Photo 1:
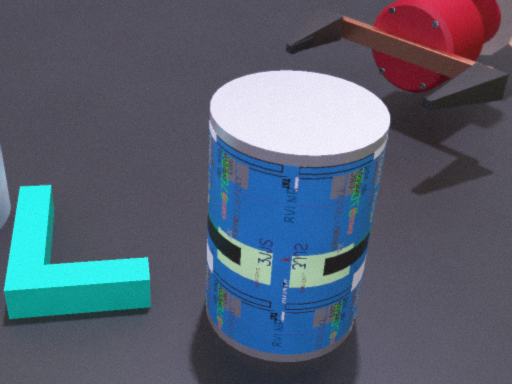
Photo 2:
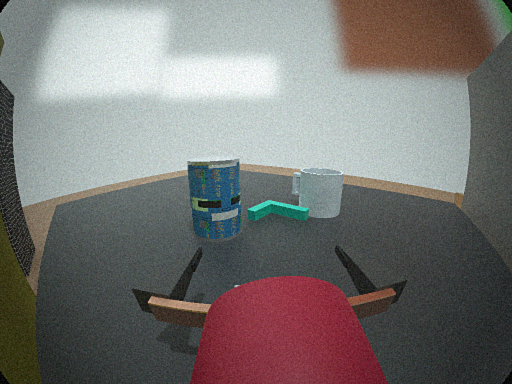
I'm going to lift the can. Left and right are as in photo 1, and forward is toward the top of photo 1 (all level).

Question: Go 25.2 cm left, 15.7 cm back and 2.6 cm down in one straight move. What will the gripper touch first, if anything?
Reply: The mug
